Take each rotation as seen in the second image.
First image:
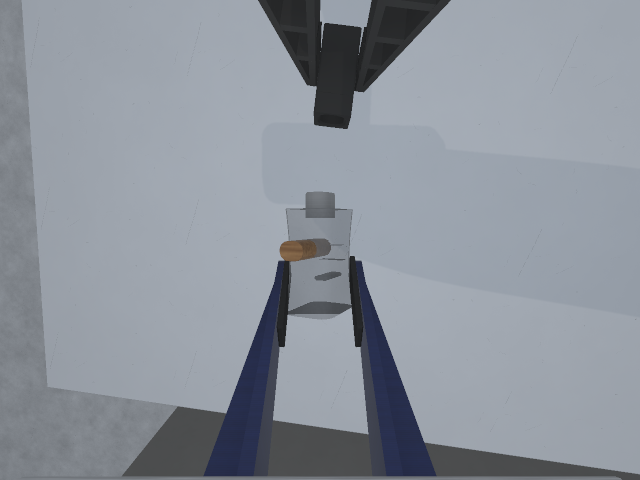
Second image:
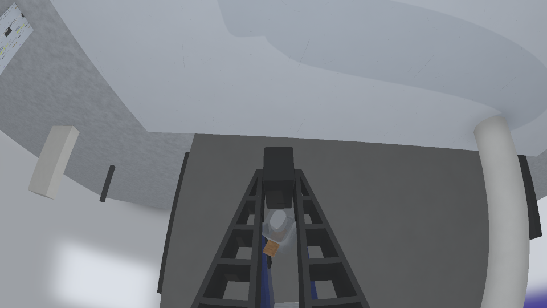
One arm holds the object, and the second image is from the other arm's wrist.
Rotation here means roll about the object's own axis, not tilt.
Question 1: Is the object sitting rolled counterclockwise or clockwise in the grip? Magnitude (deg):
Clockwise, 27 degrees
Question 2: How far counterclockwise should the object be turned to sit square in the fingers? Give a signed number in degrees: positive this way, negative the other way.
27
